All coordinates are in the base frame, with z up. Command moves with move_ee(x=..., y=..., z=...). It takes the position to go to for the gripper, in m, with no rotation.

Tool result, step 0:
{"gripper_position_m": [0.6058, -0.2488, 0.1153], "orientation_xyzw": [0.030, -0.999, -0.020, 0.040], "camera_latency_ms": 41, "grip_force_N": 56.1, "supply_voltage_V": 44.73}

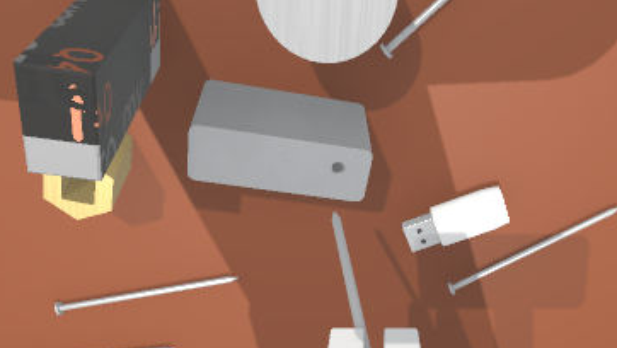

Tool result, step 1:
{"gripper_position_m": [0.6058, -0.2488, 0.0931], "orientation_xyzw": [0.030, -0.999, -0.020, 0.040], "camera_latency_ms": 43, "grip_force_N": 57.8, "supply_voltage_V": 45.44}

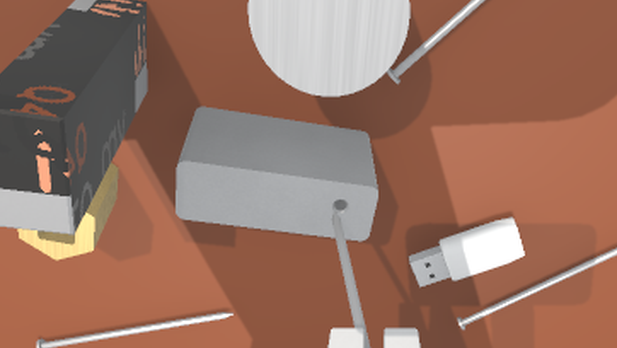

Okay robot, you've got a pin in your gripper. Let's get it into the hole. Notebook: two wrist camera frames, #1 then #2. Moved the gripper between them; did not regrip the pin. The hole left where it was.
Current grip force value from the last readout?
57.8 N
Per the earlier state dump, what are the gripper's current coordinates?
[0.6058, -0.2488, 0.0931]
